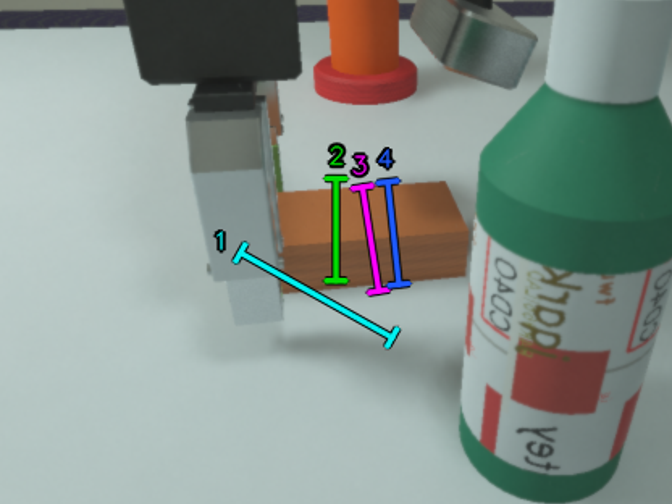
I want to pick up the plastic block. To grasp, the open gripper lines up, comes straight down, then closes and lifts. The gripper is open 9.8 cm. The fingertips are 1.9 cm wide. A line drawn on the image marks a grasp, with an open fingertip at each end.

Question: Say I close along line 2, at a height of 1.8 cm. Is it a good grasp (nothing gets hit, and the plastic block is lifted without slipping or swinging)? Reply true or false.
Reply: true
